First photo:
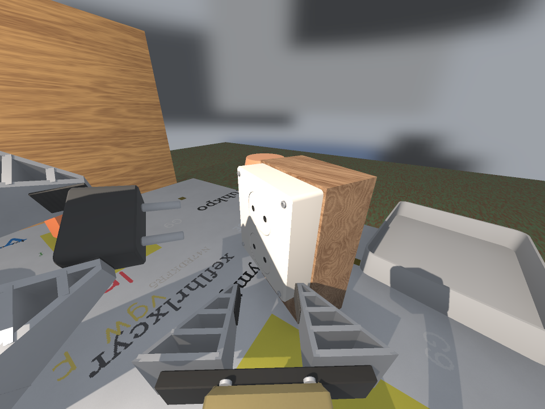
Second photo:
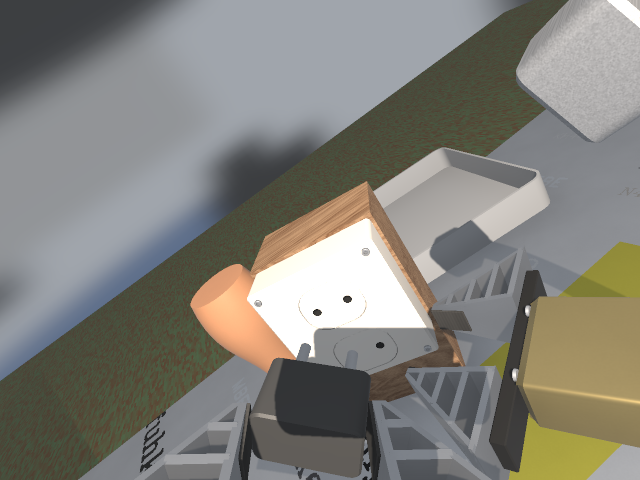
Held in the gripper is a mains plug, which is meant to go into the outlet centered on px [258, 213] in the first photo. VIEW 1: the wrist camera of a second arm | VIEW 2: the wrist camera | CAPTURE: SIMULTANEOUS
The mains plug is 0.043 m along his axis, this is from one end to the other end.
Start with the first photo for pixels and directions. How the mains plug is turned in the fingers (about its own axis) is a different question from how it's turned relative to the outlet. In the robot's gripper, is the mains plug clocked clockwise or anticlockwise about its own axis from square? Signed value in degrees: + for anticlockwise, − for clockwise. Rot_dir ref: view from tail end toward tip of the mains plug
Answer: 0

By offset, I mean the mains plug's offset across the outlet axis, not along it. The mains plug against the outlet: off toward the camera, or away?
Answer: toward the camera

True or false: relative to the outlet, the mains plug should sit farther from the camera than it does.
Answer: True

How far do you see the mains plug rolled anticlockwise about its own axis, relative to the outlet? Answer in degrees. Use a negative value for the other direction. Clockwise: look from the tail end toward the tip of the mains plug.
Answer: -33

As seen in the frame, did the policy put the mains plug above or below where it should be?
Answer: Above

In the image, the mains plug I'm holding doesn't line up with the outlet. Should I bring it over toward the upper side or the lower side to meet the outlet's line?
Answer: lower

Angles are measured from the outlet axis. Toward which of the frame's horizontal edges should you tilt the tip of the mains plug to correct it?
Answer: Toward the top edge

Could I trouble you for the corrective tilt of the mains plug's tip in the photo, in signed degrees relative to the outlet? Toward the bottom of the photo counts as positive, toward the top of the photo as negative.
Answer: -7°

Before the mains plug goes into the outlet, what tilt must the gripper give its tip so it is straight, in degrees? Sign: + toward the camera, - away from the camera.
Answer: -2°

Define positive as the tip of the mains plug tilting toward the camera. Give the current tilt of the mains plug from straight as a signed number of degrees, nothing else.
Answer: 2
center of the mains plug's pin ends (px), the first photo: (182, 219)
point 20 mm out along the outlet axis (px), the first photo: (232, 220)
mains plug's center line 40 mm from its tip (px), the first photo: (82, 230)
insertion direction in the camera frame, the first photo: [0.86, -0.21, 0.47]
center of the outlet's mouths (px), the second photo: (332, 306)
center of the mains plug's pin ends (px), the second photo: (329, 349)
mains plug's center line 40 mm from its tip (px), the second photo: (306, 439)
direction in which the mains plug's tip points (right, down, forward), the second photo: [0.19, -0.45, 0.87]
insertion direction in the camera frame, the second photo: [0.07, -0.48, 0.87]
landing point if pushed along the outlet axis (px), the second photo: (334, 277)
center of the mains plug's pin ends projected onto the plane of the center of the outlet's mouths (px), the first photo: (265, 200)
